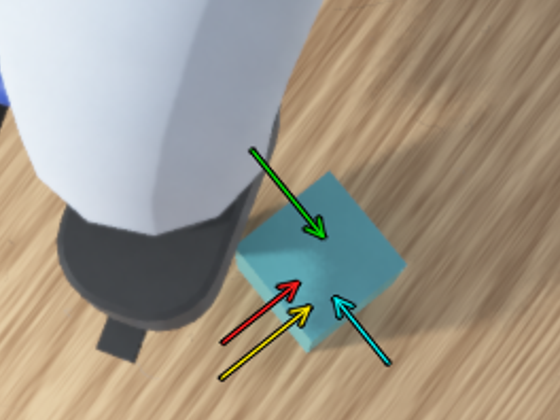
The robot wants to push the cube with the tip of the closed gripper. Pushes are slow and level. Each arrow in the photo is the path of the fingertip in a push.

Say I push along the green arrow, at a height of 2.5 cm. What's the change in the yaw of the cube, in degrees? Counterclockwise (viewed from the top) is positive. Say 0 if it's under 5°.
-10
